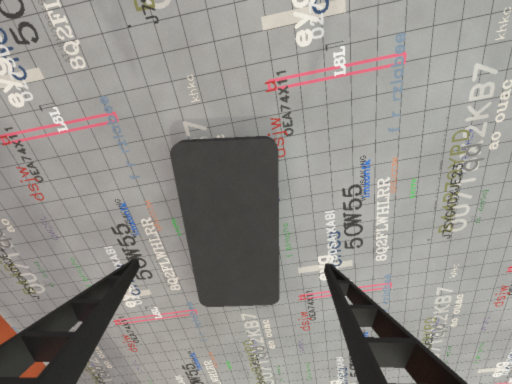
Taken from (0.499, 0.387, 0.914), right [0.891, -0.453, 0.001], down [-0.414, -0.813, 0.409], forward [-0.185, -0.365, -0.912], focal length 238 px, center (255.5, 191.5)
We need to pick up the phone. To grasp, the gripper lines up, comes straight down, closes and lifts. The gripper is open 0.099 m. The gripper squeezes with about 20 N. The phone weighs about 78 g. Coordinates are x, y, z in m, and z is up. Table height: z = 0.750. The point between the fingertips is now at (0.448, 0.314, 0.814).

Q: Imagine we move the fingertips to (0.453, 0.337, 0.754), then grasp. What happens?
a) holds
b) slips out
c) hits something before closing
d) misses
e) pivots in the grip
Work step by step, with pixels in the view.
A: Open fingertips: (162, 181) and (298, 185)
Their height above the table: 0.004 m
Way in: clear.
The fingers overlap it by 0.005 m from their tips.
Width at the pads: 0.072 m
Once gripped, the pads press on it head-on.
Weight: about 78 g
Center of mass: (233, 233), 0.043 m horizontally from the middle of where it's gripped
The pads can hold that.
Answer: a
